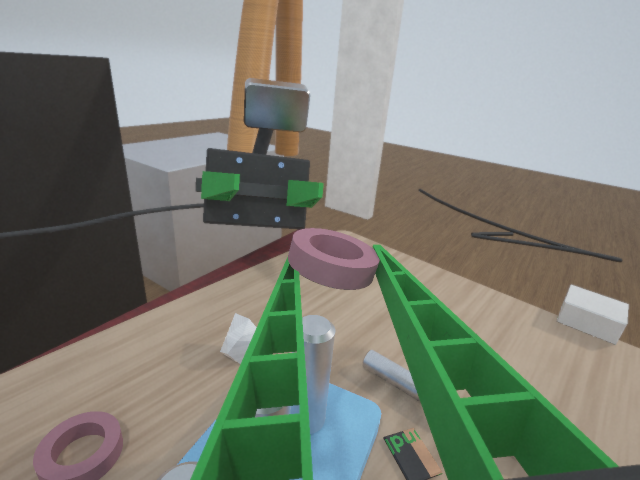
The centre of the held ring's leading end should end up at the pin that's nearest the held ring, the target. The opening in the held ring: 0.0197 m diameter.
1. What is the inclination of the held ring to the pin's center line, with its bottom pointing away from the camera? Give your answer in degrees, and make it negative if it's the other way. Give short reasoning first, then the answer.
Bottom at x=330, y=267
10 mm back along its center line: x=337, y=242
If it were straight, that would be at x=332, y=242
The difference has a component of 1.1 px away from the camera
At about 1.25 px/mm, that's 1.1 / 1.25 = 0.9 mm
Its back end leans asin(0.9 / 10) = 5° that way, so its bottom points towards the camera
Answer: -5
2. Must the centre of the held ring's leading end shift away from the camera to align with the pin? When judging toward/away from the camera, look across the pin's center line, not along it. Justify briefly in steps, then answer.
Bottom at x=330, y=267, pin at x=314, y=324
Gap along the axis ≈ 27.9 mm
Pushed straight on, it lands at x=324, y=328
Its miss has a component of 2.8 px towards the camera
Scale that way ≈ 1.63 px/mm
Offset = 2.8 / 1.63 = 1.7 mm
Answer: yes
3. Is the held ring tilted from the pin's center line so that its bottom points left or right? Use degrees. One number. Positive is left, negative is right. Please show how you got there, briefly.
Bottom at x=330, y=267
10 mm back along its center line: x=337, y=242
If it were straight, that would be at x=332, y=242
The difference has a component of 4.9 px right
At about 2.86 px/mm, that's 4.9 / 2.86 = 1.7 mm
Its back end leans asin(1.7 / 10) = 10° that way, so its bottom points left
Answer: 10
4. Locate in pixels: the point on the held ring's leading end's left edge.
x=288, y=256
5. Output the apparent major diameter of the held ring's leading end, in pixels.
88
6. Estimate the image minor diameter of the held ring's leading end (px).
36
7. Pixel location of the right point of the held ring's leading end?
x=372, y=277
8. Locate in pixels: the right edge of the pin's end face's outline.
x=330, y=326
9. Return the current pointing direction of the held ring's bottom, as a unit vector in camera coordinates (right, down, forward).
[-0.25, 0.90, 0.35]
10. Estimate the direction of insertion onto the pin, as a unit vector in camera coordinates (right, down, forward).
[-0.07, 0.90, 0.43]
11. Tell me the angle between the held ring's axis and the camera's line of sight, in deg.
66
